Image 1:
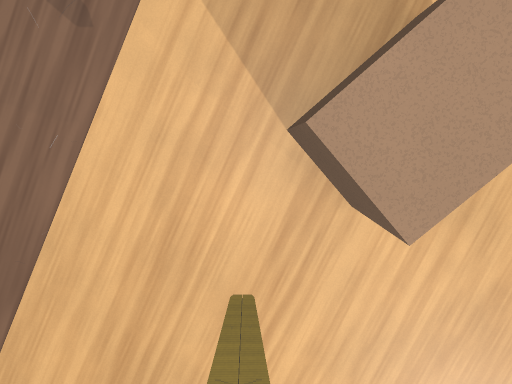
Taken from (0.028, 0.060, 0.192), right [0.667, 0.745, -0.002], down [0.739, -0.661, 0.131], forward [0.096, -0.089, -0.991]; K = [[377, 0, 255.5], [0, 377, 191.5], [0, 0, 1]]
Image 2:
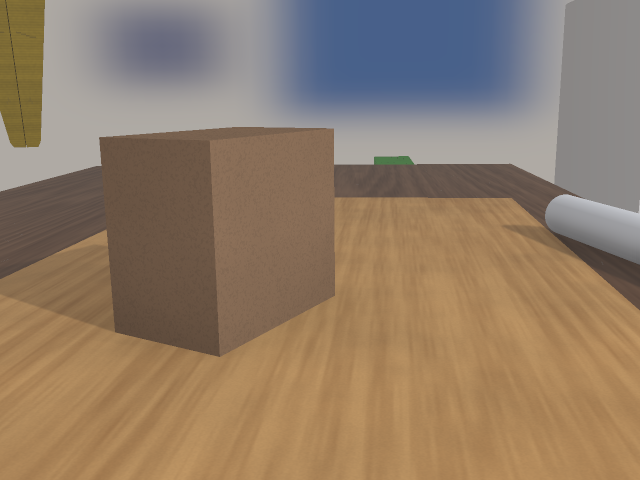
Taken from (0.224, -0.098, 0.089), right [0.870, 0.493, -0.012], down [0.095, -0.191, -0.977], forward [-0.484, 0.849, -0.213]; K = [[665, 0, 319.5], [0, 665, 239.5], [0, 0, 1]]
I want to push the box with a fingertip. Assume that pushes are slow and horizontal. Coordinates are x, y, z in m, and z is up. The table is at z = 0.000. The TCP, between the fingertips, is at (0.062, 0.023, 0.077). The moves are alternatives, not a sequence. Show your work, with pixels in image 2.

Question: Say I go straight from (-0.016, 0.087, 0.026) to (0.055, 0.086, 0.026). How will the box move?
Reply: Center of mass: (230, 225)
Path: (49, 248) to (172, 267)
Looking along the push, its line passes 0.030 m right of the center of mass.
Pushing on the right turns it counterclockwise.
Answer: It slides, and turns counterclockwise by about 40° (seen from above).

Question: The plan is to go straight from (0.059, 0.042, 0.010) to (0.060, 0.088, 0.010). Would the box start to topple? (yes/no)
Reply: Center of mass: (230, 225)
Path: (94, 347) to (189, 308)
The push is 0.010 m up, and the edge of the base is 0.041 m past the center of mass.
Tipping takes table friction over about 4.1, and most tables have less.
Answer: no
